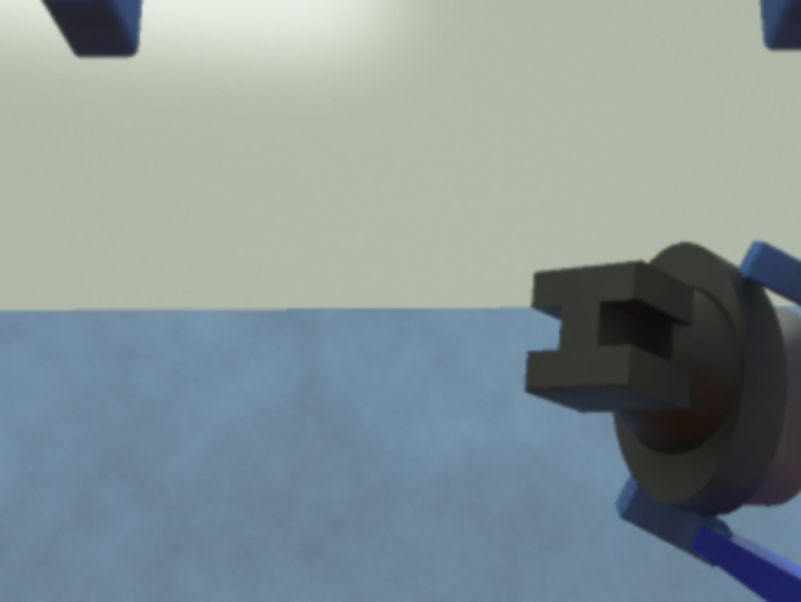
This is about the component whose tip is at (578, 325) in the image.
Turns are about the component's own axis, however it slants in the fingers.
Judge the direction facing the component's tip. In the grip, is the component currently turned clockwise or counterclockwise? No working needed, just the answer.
Counterclockwise
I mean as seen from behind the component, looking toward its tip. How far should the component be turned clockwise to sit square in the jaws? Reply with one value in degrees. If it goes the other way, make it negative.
-29
